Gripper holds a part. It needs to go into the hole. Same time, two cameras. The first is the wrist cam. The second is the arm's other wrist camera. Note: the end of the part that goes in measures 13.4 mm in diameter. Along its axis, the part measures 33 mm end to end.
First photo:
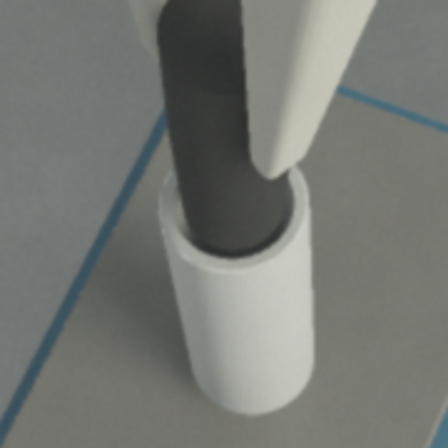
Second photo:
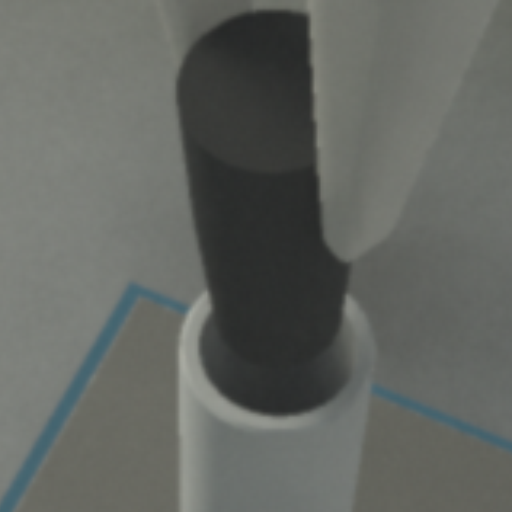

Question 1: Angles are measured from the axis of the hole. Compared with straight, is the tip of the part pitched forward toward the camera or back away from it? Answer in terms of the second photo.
The tip is pitched back away from the camera.

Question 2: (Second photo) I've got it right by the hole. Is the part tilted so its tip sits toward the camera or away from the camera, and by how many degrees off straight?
Tip away from the camera, 3°

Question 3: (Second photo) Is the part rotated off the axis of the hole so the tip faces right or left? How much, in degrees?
Right, 3 deg

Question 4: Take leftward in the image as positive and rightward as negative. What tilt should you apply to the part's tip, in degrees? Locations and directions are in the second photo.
3°

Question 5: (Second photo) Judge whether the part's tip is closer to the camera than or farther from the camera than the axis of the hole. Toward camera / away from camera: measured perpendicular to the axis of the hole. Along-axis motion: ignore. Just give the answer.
Farther

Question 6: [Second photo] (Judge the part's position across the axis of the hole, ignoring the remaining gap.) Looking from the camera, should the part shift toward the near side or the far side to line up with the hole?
Near side
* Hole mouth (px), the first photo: [233, 203]
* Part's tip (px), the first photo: [232, 204]
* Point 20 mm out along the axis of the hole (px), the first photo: [222, 115]
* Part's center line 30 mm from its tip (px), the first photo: [231, 47]
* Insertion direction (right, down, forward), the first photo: [0.07, 0.32, 0.95]
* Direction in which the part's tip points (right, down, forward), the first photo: [0.02, 0.37, 0.93]
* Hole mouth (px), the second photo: [278, 347]
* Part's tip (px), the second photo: [278, 310]
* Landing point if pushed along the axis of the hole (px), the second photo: [276, 330]
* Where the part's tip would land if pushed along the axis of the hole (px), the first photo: [234, 217]
